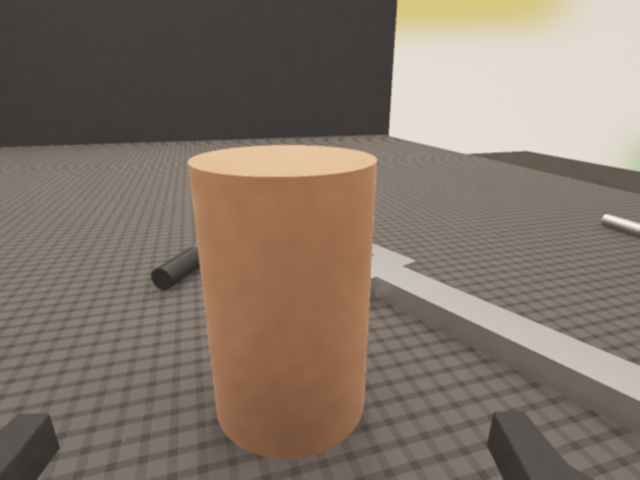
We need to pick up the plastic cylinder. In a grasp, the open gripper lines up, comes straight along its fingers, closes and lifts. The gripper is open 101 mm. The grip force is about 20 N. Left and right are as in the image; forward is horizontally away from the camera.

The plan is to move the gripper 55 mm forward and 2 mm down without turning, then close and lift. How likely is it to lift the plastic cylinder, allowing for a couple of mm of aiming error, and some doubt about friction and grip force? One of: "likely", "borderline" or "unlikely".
borderline

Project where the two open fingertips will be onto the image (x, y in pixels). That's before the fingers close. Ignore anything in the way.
(150, 313) and (429, 312)

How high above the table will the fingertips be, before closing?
50 mm

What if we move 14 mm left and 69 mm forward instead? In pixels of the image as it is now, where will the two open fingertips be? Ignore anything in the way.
(128, 290) and (385, 290)

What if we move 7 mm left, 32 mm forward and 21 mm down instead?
(108, 401) and (418, 400)

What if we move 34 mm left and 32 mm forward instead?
(9, 346) and (337, 345)

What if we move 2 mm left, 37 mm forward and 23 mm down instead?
(132, 394) and (428, 393)

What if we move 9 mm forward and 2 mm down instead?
(78, 411) and (475, 409)

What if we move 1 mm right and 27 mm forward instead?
(115, 358) and (457, 357)
